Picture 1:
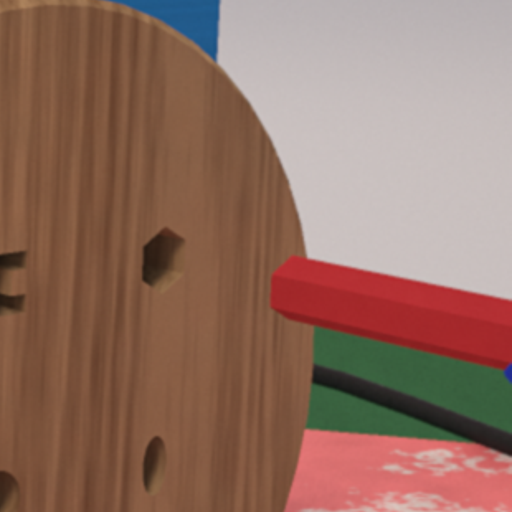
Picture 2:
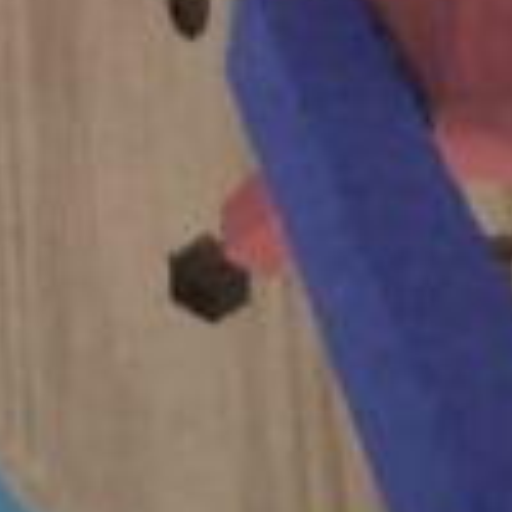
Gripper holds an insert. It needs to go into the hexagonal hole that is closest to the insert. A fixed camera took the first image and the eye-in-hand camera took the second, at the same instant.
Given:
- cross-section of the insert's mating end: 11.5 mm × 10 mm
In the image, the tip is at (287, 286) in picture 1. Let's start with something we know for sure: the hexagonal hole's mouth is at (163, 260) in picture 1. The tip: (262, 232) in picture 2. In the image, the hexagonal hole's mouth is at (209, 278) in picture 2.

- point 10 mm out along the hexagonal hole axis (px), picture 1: (203, 268)
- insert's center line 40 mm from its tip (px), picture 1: (477, 328)
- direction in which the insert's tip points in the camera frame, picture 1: [-0.60, -0.19, 0.78]
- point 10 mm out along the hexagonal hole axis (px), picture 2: (225, 264)
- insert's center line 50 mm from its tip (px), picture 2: (399, 115)
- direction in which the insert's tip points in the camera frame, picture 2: [-0.05, 0.34, 0.94]
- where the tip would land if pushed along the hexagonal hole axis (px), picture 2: (208, 278)
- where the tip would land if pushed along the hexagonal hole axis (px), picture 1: (164, 259)
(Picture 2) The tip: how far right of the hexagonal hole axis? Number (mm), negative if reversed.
0
